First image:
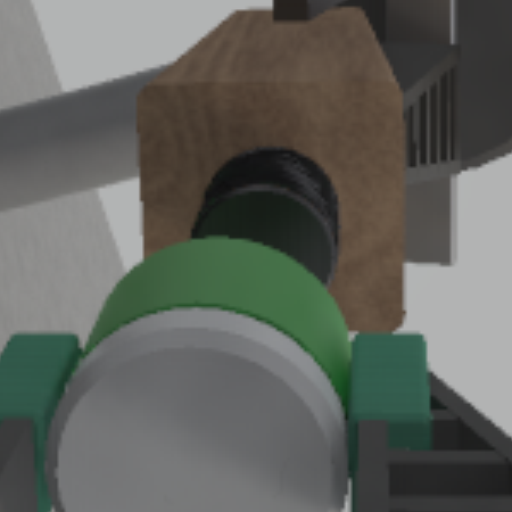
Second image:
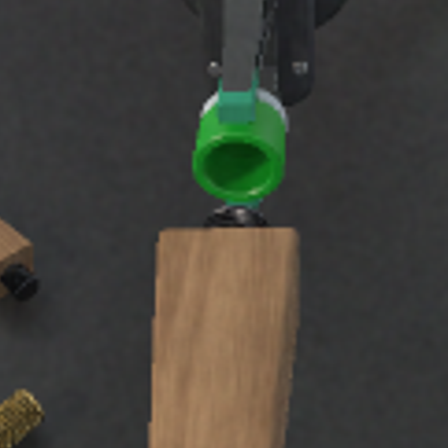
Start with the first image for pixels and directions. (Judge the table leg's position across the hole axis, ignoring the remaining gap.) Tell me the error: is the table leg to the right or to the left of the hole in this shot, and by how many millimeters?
To the right, 1.7 millimeters

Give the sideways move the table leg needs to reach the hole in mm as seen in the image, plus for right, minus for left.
-1.7 mm

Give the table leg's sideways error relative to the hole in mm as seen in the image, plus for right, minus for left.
+1.7 mm

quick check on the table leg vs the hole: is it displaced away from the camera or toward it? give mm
toward the camera, 1.9 mm
